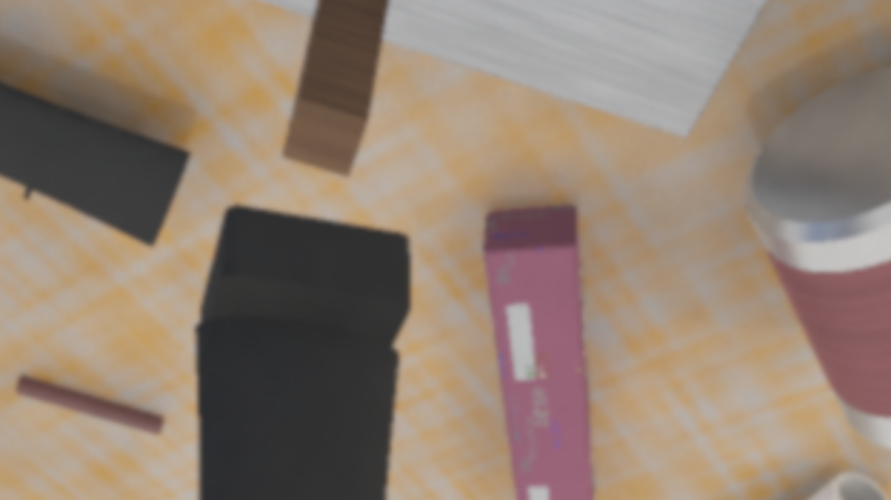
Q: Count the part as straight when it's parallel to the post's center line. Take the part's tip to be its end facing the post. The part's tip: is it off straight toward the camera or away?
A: Toward, by 11°.
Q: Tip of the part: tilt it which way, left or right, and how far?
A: 8° to the right
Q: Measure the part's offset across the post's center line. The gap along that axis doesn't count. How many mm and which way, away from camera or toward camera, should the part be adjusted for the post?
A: 3.7 mm away from the camera.
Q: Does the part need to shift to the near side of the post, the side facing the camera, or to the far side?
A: far
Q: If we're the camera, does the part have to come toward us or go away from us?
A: away from us
